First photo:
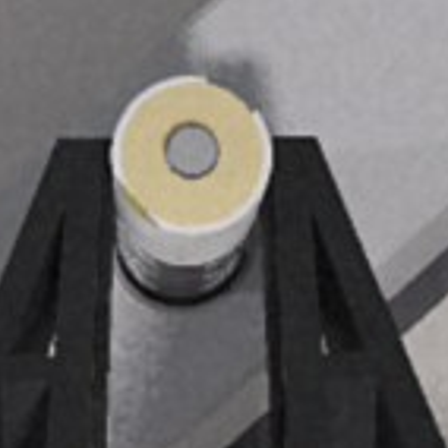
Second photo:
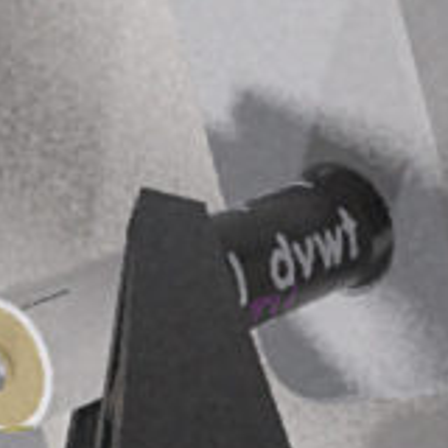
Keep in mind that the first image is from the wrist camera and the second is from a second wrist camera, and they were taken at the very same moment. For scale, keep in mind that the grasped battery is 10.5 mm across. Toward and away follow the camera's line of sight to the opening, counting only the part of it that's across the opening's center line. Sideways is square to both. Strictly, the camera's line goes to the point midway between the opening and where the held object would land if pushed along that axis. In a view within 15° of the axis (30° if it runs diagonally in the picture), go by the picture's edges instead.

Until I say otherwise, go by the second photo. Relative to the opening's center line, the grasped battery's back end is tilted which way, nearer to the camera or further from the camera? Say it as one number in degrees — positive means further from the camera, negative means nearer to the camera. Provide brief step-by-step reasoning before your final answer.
If it were straight, the grasped battery would be seen about 40° from end-on
It's seen about 38° from end-on
Its back end leans 40 - 38 = 2° nearer to the camera, so its tip points further from the camera
Answer: -2

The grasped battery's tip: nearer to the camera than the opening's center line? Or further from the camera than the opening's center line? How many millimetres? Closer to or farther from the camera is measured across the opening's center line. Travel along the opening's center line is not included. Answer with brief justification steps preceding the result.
Tip at (327, 231), opening at (339, 229)
Gap along the axis ≈ 1.5 mm
Pushed straight in, it lands at (337, 228)
Its miss has a component of 1.2 px further from the camera
Scale that way ≈ 8.47 px/mm
Offset = 1.2 / 8.47 = 0.1 mm
Answer: Further, 0.1 mm
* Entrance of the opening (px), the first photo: (181, 238)
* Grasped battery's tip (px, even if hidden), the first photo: (181, 232)
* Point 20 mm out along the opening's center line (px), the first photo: (178, 197)
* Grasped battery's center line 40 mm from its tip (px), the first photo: (190, 162)
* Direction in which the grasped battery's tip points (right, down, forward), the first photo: [-0.03, 0.28, 0.96]
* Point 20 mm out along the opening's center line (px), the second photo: (196, 284)
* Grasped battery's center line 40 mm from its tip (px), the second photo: (31, 352)
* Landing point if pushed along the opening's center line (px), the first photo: (181, 235)
